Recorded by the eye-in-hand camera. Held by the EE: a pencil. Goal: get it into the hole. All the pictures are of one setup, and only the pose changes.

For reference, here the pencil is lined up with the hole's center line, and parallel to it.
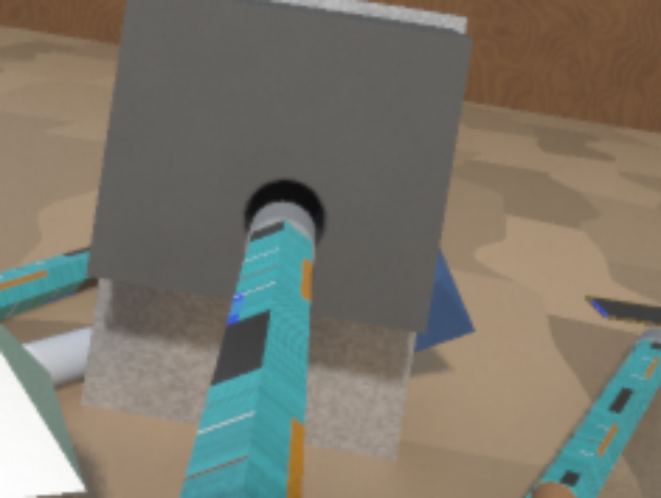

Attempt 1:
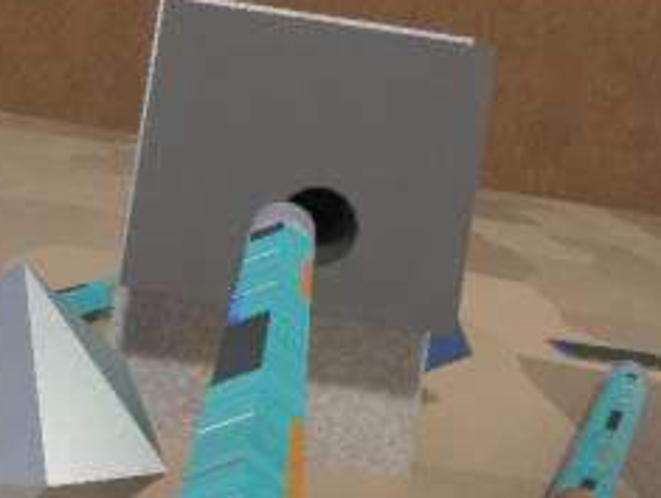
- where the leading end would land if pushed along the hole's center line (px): [278, 222]

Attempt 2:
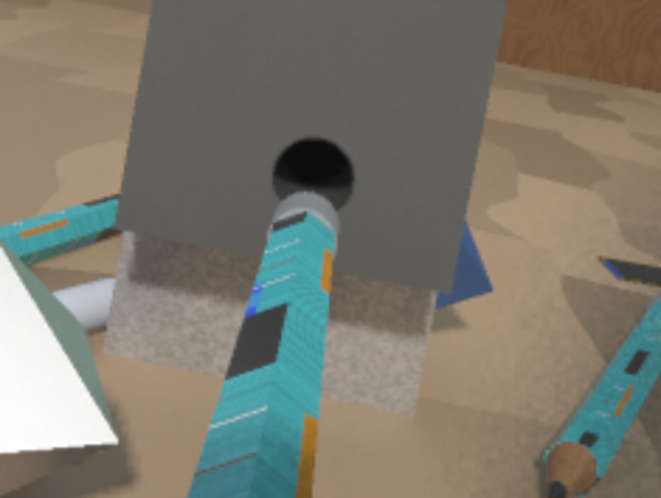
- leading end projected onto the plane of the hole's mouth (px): [307, 207]

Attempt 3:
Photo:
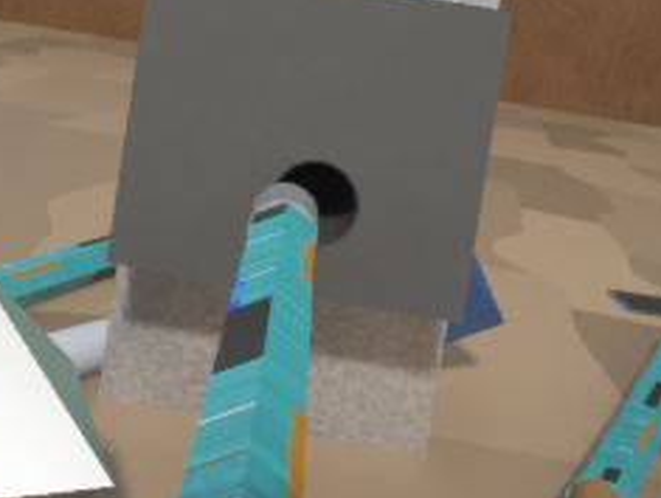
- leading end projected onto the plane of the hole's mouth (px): [285, 213]

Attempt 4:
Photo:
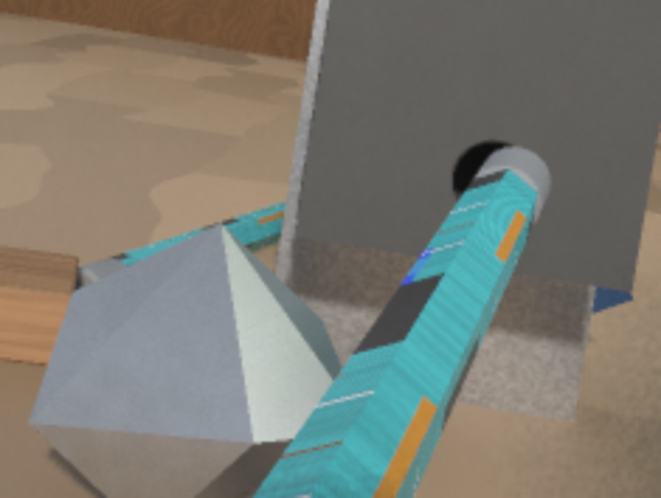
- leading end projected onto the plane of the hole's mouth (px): [496, 157]

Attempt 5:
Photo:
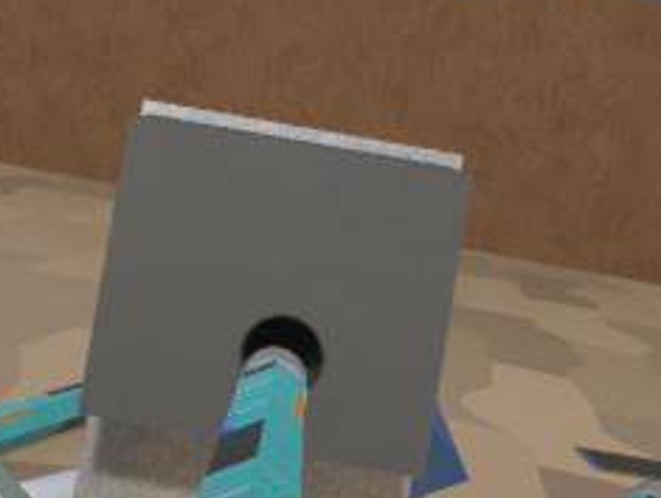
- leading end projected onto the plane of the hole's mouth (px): [275, 370]

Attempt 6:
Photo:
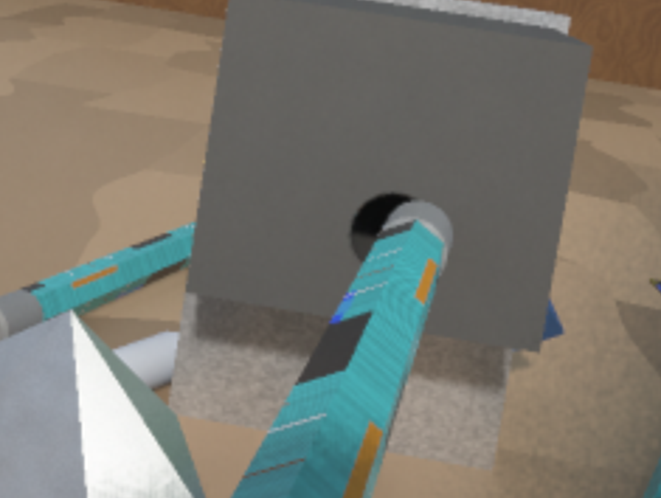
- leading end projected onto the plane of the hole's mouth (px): [417, 226]

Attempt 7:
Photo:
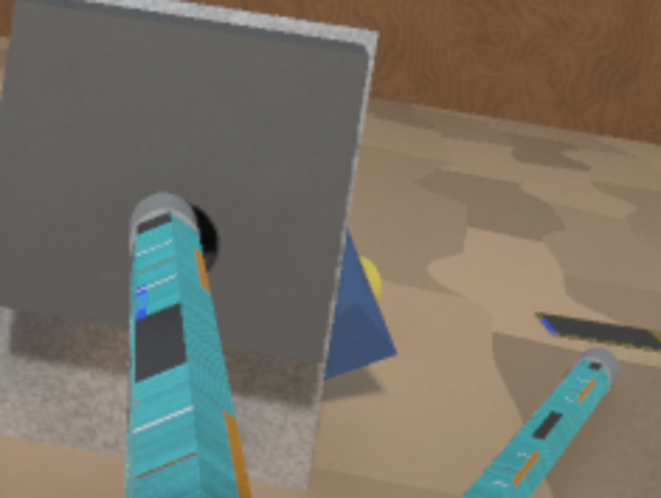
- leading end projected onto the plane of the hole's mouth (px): [165, 221]
